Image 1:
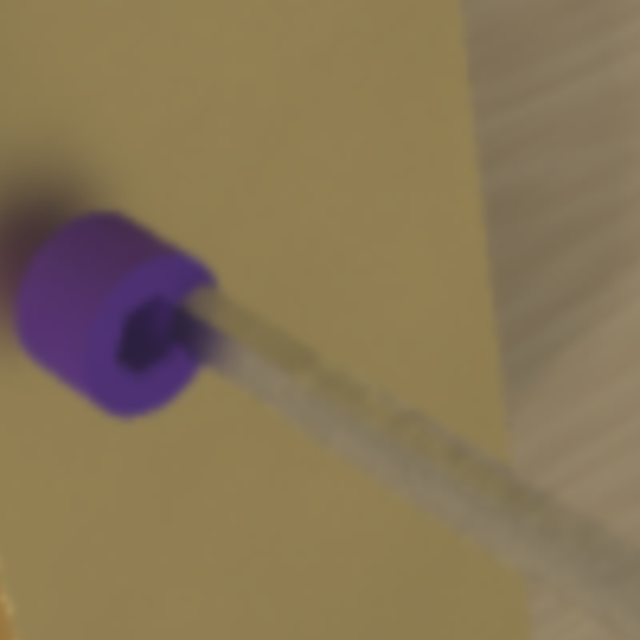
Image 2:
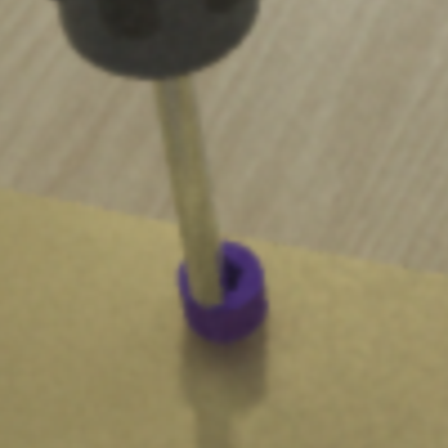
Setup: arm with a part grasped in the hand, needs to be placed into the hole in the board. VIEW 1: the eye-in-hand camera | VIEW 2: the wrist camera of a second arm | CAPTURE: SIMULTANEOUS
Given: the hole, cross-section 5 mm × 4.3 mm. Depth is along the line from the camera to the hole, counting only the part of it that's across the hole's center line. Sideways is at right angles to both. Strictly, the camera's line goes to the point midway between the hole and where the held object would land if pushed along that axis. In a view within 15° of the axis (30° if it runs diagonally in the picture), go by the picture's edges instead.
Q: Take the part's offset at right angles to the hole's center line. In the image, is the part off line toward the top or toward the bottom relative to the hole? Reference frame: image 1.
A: Toward the top
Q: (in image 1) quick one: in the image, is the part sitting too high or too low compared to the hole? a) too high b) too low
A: a
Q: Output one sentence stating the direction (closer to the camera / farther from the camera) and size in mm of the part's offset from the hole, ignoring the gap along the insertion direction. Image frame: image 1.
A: The part is 1.8 mm farther from the camera.
